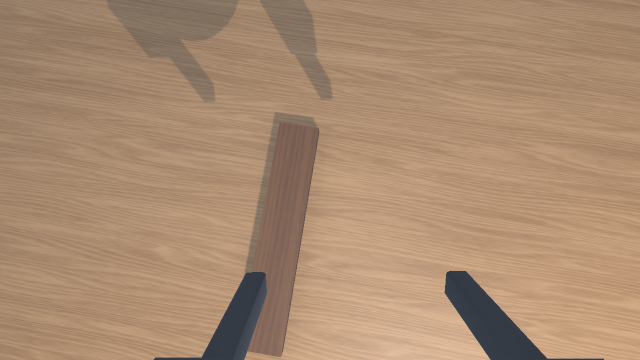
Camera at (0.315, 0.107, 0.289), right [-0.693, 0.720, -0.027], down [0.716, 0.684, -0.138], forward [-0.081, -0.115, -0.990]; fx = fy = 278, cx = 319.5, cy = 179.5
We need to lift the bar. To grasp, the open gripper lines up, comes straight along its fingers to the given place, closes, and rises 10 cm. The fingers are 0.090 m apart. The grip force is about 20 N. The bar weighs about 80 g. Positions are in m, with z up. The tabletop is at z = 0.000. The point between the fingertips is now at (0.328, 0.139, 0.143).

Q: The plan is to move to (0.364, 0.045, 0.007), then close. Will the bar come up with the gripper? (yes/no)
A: no

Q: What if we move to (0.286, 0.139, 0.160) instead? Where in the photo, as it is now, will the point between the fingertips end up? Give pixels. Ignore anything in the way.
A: (422, 222)

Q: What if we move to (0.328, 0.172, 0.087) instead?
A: (382, 299)

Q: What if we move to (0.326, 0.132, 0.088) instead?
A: (342, 255)

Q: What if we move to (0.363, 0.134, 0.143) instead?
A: (300, 327)

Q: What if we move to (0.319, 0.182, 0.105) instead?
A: (408, 307)

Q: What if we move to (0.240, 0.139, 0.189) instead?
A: (532, 132)

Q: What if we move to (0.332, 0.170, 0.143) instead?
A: (396, 334)

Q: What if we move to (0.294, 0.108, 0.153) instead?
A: (357, 190)
